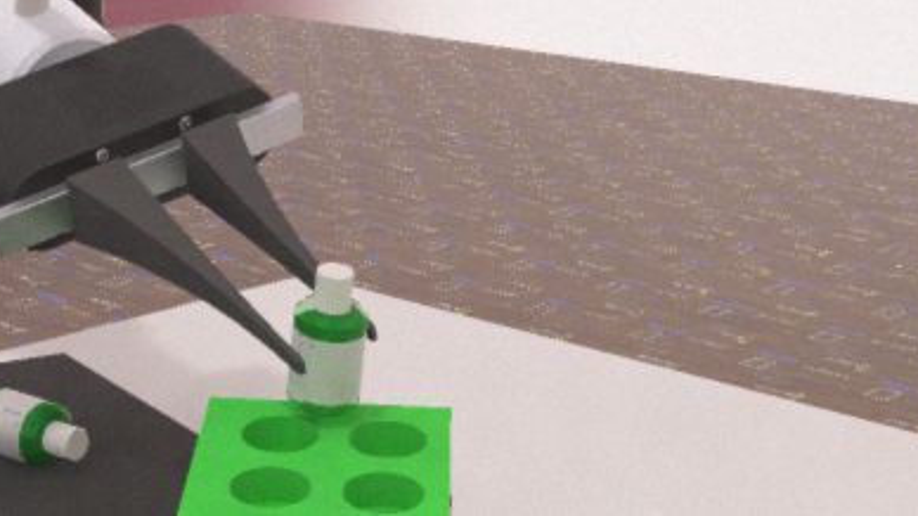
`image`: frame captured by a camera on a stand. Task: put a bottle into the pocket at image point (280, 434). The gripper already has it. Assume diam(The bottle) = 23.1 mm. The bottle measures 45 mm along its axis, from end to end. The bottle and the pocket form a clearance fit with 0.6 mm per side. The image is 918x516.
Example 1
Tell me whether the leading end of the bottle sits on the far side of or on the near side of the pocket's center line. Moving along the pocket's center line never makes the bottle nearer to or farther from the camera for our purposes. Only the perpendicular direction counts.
far side

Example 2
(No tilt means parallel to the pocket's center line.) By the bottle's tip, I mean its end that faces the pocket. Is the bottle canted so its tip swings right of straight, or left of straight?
Left

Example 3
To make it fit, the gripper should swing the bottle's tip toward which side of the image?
Right
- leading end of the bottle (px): (322, 401)
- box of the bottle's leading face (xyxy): [292, 386, 352, 416]
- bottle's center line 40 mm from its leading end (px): (334, 284)
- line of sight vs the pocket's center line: 63°
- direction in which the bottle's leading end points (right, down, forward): [-0.08, 0.97, 0.25]
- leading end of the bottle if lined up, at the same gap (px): (280, 421)
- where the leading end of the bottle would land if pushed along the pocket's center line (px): (322, 413)
